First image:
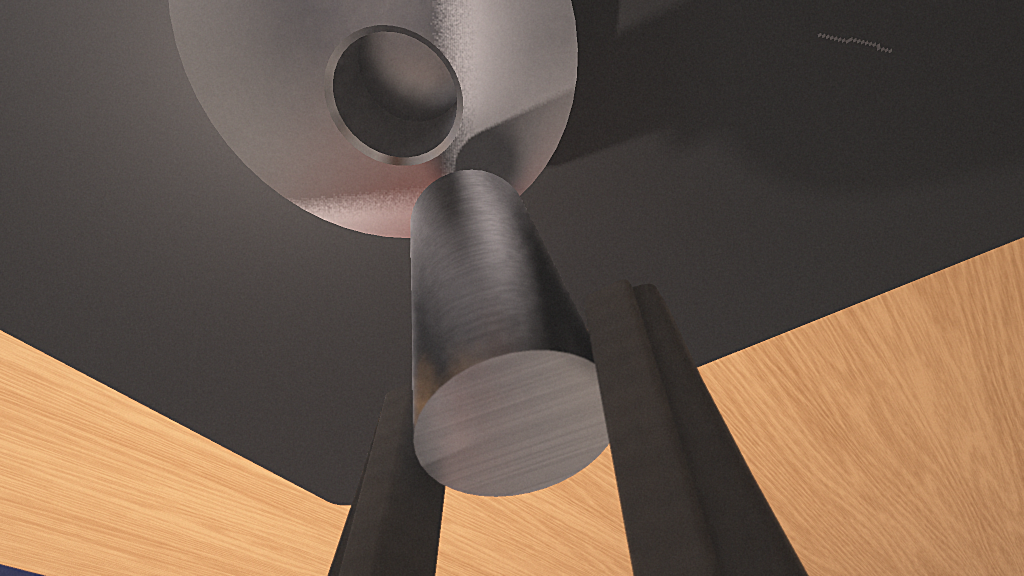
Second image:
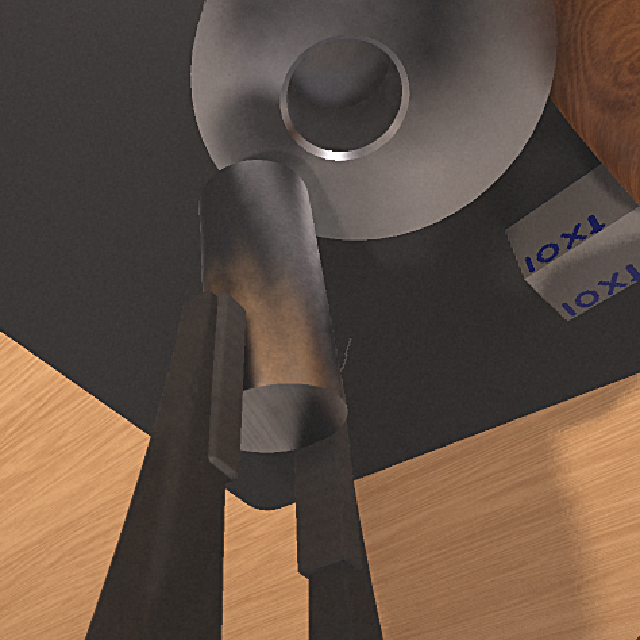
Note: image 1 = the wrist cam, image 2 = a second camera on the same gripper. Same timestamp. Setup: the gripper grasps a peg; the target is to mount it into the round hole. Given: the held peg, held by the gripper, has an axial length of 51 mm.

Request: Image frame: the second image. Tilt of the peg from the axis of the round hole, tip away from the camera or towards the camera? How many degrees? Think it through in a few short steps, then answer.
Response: If it were straight, the peg would be seen about 33° from end-on
It's seen about 43° from end-on
Its rear end leans 43 - 33 = 10° away from the camera, so its tip points towards the camera
Answer: Towards, 10°
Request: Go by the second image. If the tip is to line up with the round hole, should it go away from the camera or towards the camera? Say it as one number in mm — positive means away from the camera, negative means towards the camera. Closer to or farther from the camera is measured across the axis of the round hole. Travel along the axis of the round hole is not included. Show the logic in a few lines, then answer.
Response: The second image: tip at (254, 204), round hole at (344, 101)
The first image: tip at (469, 226), round hole at (394, 101)
Let g be the gap along the axis, d the offset away from the second image's camera, and s the offset to the right in the second image
s ≈ -19.2 mm
In the second image it looks 16.3 mm out along the axis: 0.42 g + 0.89 d + 0.14 s = 16.3
In the first image it looks 12.3 mm out along the axis: 0.37 g - 0.54 d - 0.76 s = 12.3
Solving: g = 14.8 mm, d = 14.4 mm
Answer: -14.4
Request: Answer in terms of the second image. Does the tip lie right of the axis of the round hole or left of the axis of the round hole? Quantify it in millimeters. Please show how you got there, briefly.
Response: Tip at (254, 204), round hole at (344, 101)
Gap along the axis ≈ 15.0 mm
Pushed straight in, it lands at (256, 167)
Its miss has a component of 89.4 px left
Scale that way ≈ 4.65 px/mm
Offset = 89.4 / 4.65 = 19.2 mm
Answer: Left, 19.2 mm
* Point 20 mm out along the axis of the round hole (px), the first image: (372, 142)
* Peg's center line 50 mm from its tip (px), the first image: (519, 423)
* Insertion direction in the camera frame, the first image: [-0.01, -0.63, 0.77]
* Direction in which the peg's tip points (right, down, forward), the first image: [-0.18, -0.54, 0.82]
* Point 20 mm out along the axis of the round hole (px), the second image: (351, 149)
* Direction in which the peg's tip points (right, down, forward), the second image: [-0.09, -0.82, 0.57]
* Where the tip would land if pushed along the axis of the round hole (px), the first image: (473, 190)
